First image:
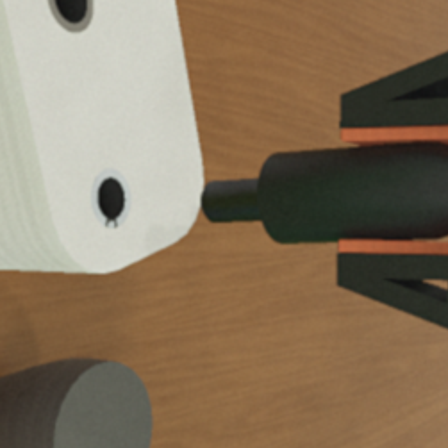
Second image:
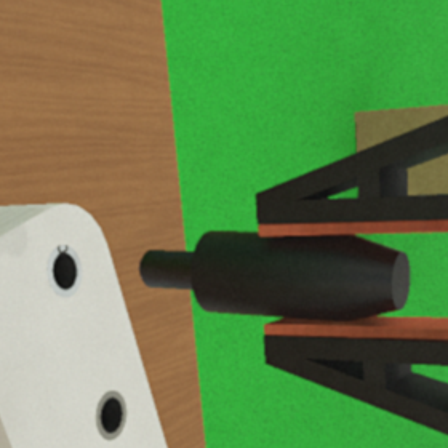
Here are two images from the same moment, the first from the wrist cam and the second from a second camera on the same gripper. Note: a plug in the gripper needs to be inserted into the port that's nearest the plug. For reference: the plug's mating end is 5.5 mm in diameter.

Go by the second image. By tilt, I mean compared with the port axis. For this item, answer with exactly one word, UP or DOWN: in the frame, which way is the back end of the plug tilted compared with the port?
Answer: DOWN
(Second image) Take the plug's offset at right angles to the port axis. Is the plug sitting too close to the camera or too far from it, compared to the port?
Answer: Too close
